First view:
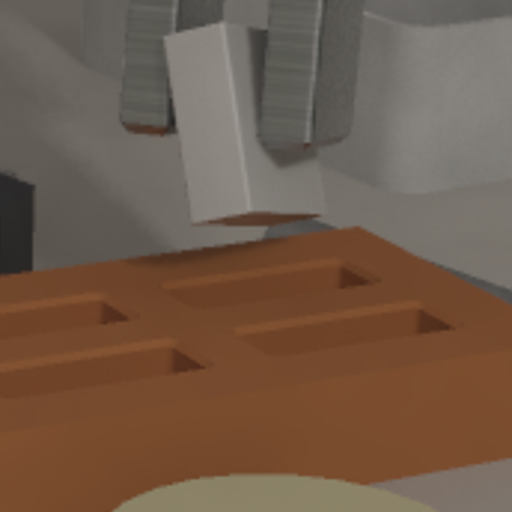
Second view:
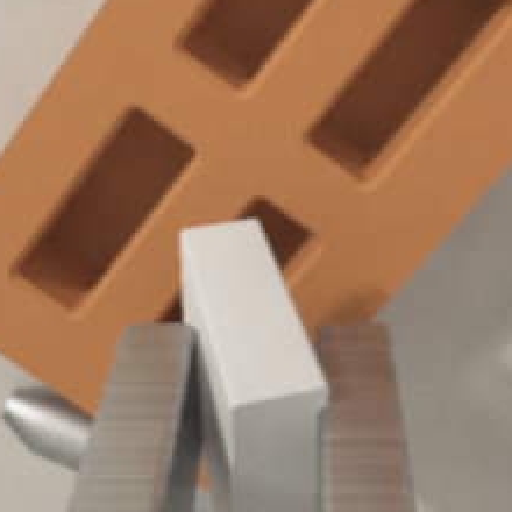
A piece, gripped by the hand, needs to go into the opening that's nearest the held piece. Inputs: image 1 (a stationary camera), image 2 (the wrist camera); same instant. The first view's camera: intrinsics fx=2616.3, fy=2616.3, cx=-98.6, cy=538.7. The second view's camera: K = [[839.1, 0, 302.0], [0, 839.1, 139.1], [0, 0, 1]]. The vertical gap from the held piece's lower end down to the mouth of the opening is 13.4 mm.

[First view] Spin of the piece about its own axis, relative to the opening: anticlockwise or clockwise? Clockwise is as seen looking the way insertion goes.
anticlockwise

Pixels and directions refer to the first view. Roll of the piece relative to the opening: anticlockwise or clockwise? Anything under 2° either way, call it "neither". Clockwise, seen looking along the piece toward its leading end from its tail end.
anticlockwise

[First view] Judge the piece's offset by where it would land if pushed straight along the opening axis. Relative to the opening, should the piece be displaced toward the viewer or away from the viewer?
Away from the viewer

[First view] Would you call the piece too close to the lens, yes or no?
Yes

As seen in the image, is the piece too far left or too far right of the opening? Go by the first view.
Too far left

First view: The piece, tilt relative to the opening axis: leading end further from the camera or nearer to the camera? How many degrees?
22° nearer

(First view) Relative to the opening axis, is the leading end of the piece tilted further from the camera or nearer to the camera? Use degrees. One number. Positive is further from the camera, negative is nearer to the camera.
-22

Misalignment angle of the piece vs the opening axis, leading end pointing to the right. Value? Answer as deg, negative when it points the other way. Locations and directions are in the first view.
13

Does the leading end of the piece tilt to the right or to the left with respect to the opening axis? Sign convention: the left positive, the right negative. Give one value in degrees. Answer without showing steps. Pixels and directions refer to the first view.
-13
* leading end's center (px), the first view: (260, 219)
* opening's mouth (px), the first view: (270, 282)
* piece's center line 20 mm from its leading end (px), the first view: (244, 113)
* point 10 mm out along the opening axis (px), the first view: (274, 232)
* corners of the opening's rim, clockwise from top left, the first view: (160, 284), (339, 259), (378, 280), (197, 307)
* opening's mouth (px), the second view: (224, 301)
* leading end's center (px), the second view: (221, 316)
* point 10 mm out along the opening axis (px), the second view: (216, 328)
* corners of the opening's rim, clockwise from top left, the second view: (259, 198), (321, 243), (192, 397), (132, 357)
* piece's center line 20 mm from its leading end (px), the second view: (250, 410)
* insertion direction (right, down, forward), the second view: [0.04, -0.28, 0.96]
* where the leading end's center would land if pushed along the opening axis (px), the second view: (231, 281)
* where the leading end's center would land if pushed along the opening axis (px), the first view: (255, 287)

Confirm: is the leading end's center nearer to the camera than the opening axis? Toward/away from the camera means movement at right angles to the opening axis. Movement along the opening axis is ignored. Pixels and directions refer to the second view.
yes

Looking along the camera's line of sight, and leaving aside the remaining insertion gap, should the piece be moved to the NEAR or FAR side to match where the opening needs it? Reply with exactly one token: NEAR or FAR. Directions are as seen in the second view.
FAR
